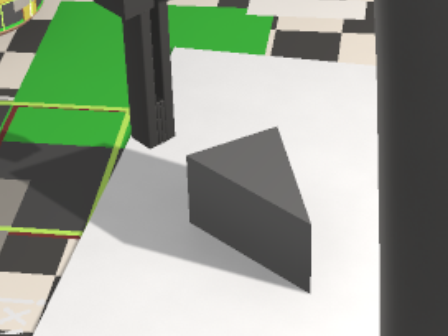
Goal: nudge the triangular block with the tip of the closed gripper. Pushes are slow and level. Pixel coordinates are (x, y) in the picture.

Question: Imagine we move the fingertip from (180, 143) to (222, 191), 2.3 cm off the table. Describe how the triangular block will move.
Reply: It slides, and turns counterclockwise by about 20° (seen from above).
